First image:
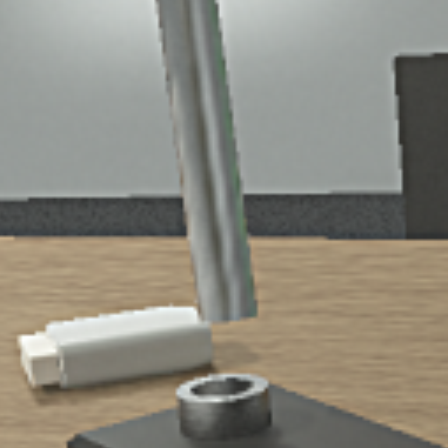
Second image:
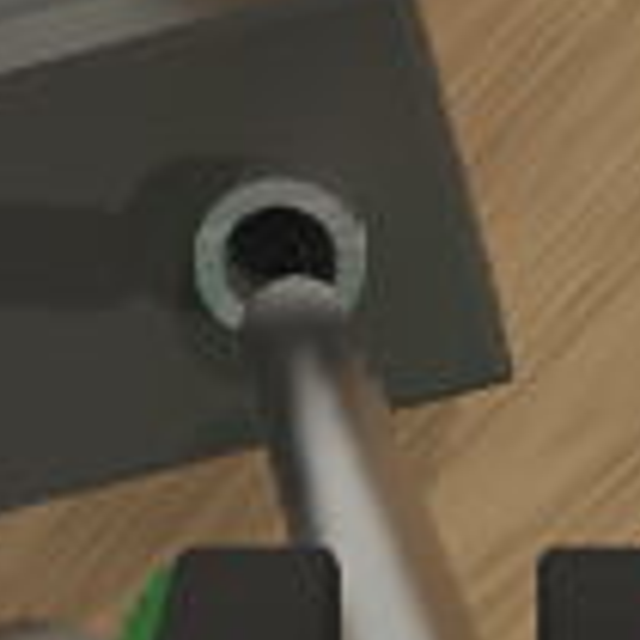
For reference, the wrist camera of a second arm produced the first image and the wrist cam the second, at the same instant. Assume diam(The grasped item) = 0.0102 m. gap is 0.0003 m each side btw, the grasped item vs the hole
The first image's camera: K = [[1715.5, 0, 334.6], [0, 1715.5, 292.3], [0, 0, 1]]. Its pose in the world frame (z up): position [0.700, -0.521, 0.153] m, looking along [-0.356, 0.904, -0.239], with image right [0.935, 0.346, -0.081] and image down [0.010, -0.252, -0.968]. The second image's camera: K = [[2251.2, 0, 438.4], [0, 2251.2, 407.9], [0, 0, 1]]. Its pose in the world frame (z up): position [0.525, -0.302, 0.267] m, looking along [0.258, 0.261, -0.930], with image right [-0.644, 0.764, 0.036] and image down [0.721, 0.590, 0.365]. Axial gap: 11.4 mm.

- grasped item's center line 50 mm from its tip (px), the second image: (376, 577)
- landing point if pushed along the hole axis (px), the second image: (299, 291)
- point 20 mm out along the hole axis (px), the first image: (210, 273)
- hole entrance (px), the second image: (279, 262)
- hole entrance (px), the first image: (222, 387)
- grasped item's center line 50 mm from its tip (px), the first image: (189, 23)

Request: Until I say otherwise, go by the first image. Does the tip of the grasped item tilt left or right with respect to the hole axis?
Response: right

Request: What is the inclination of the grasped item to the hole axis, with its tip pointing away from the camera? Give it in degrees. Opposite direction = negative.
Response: -7

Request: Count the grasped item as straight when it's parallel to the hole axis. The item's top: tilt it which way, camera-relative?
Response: Toward the camera.

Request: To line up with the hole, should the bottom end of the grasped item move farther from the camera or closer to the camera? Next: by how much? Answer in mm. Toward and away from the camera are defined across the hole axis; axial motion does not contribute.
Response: closer, 2.4 mm

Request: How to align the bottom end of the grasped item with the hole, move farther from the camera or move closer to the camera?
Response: closer
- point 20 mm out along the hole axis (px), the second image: (272, 335)
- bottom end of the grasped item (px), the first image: (228, 318)
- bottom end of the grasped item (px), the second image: (296, 332)
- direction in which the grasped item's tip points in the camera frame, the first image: [0.12, 0.99, 0.12]
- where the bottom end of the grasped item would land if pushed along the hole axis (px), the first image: (235, 382)
